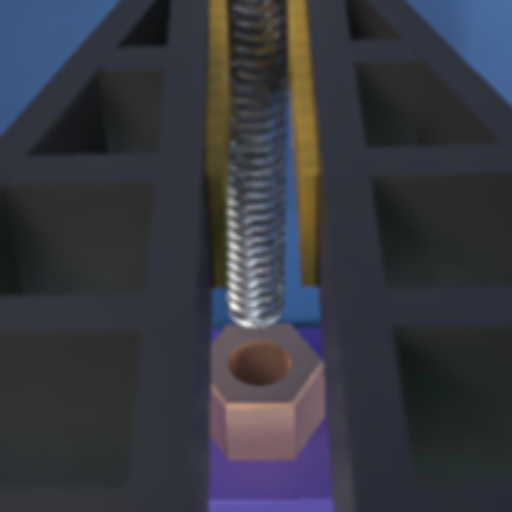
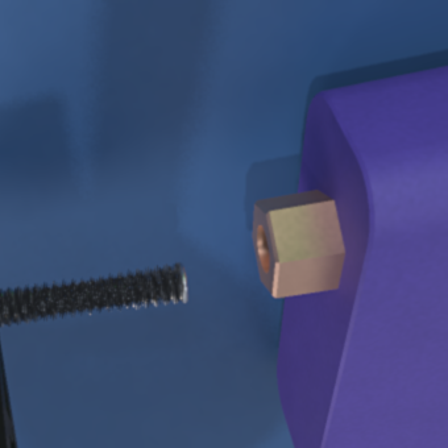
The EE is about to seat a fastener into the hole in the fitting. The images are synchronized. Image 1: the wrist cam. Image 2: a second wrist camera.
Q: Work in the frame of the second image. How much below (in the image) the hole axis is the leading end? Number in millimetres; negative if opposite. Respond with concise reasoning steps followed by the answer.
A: Leading end at (184, 282), hole at (263, 249)
Gap along the axis ≈ 11.3 mm
Pushed straight in, it lands at (269, 268)
Its miss has a component of 20.3 px down in the image
Scale that way ≈ 7.24 px/mm
Offset = 20.3 / 7.24 = 2.8 mm
=> 2.8
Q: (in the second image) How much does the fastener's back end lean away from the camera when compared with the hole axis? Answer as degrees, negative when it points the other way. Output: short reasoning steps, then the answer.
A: If it were straight, the fastener would be seen about 84° from end-on
It's seen about 83° from end-on
Its back end leans 84 - 83 = 1° towards the camera, so its leading end points away from the camera
=> -1
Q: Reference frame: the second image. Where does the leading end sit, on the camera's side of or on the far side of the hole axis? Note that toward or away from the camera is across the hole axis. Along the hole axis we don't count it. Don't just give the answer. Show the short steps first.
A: The second image: leading end at (184, 282), hole at (263, 249)
The first image: leading end at (255, 309), hole at (259, 362)
Let g be the gap along the axis, d the offset away from the second image's camera, and s the offset downward in the second image
s ≈ 2.8 mm
In the second image it looks 10.6 mm out along the axis: 0.98 g + 0.19 d = 10.6
In the first image it looks -0.2 mm across the axis (right is positive): -0.74 d - 0.67 s = -0.2
Solving: g = 11.3 mm, d = -2.3 mm
=> camera's side
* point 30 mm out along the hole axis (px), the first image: (251, 137)
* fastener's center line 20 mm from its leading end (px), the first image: (255, 149)
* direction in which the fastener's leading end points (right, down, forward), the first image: [0.03, 0.80, 0.59]
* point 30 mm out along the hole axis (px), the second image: (50, 284)
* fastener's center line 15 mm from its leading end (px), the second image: (77, 297)
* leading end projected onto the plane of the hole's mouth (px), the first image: (257, 387)
